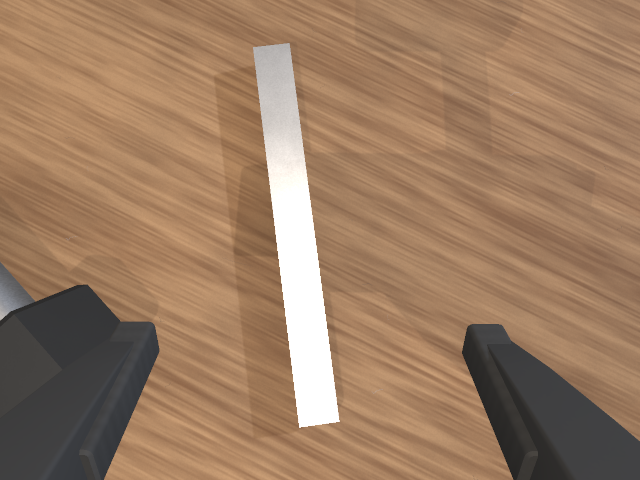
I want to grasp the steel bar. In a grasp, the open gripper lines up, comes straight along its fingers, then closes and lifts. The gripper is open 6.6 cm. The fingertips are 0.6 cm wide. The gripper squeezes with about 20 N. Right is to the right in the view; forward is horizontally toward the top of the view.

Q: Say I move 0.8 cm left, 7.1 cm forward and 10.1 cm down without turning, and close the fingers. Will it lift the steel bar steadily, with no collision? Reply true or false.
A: false
